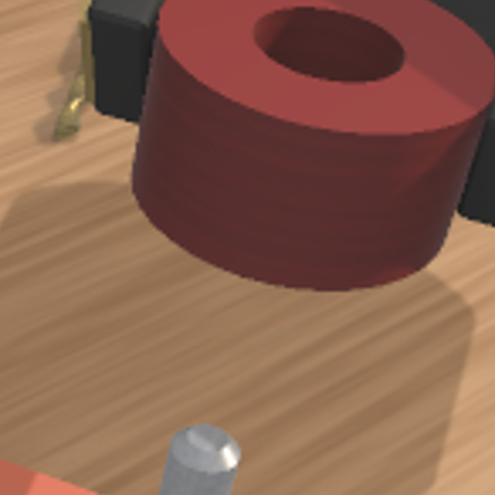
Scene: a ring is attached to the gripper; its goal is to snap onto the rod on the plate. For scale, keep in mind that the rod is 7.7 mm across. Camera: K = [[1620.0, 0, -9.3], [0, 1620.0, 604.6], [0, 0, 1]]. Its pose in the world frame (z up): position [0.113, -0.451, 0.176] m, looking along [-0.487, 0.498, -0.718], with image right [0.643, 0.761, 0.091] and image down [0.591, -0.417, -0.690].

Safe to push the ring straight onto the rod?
Yes. It's lined up and straight, so guide it straight on.
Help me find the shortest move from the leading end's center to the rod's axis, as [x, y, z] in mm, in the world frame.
[-1.0, -2.0, 0.0]
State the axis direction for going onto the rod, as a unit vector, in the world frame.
[0.00, 0.00, -1.00]
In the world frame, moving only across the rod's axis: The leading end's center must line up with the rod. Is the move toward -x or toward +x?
-x
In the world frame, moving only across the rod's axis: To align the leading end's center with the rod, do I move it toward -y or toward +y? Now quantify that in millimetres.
2 mm -y
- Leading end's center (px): [287, 199]
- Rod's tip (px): [208, 437]
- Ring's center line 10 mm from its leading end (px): [313, 102]
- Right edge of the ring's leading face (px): [446, 234]
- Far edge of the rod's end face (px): [211, 424]
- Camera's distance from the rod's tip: 17.6 cm
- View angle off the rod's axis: 51°
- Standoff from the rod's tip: 29 mm
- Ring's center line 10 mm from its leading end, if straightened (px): [312, 102]
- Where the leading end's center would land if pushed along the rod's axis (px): [227, 435]
